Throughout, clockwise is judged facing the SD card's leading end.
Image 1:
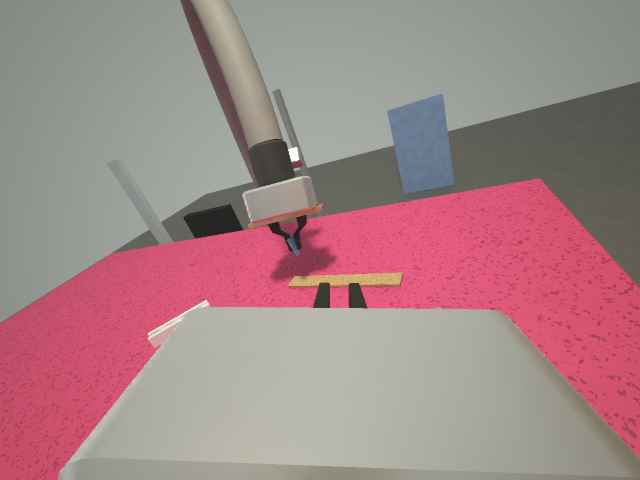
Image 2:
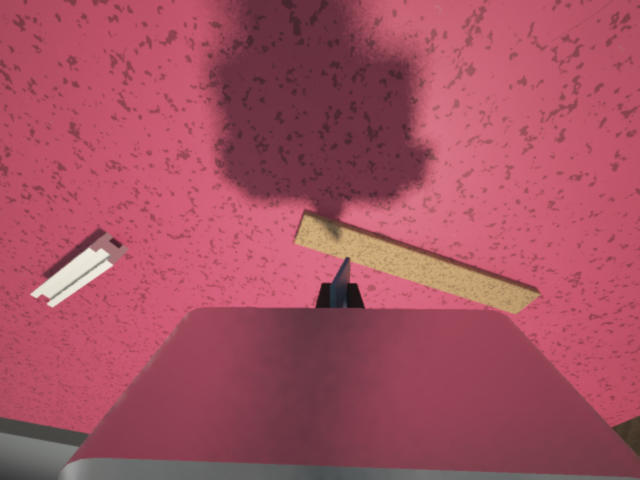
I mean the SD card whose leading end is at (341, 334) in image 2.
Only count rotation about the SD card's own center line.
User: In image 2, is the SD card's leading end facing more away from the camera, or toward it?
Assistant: away
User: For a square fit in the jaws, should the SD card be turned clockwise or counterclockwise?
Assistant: clockwise
